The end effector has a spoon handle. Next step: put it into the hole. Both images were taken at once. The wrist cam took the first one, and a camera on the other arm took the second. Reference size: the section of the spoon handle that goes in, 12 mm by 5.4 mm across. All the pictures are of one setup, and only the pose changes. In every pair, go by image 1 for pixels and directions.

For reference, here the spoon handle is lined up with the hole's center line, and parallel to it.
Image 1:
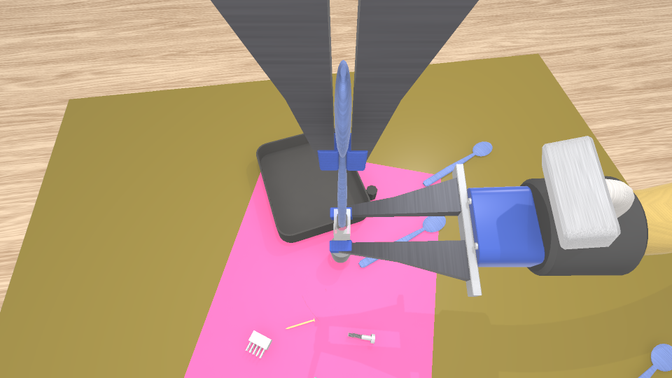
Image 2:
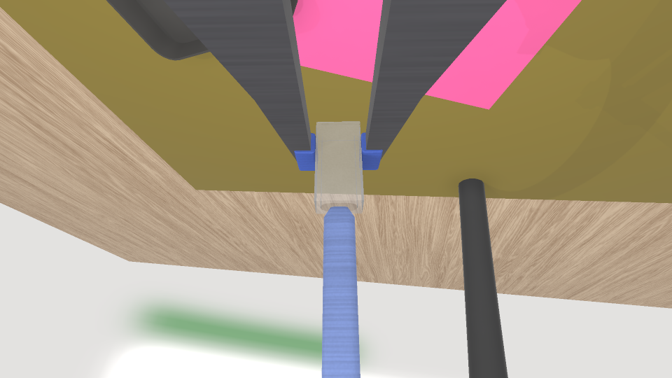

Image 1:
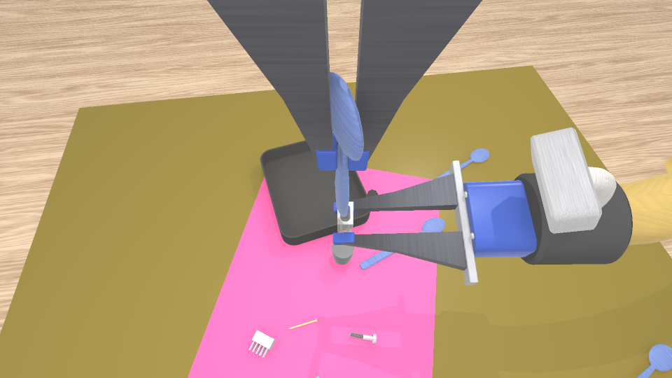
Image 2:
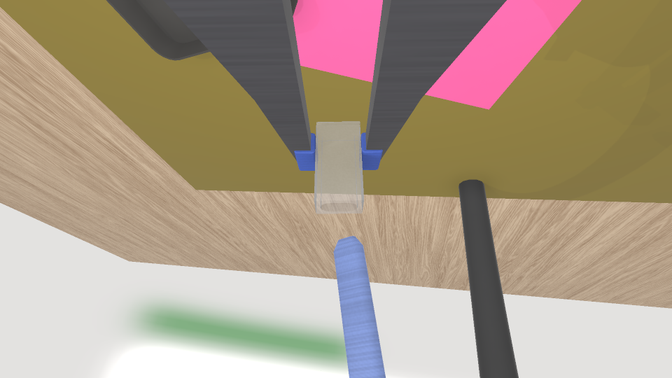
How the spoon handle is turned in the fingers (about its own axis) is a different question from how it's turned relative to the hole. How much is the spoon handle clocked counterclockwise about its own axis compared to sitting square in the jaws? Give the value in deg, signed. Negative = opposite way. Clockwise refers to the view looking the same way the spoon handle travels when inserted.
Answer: 27
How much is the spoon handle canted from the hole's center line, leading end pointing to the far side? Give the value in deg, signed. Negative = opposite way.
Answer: 7
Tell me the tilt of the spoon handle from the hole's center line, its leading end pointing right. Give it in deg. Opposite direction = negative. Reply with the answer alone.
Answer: 0
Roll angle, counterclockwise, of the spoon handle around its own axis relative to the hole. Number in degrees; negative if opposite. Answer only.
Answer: 27
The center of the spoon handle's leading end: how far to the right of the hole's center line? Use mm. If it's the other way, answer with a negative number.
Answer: -3
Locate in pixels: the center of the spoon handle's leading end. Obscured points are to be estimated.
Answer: (341, 210)
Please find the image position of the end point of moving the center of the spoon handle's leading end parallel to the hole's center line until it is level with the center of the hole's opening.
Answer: (341, 216)
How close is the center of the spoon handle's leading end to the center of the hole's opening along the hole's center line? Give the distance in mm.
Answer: 12 mm
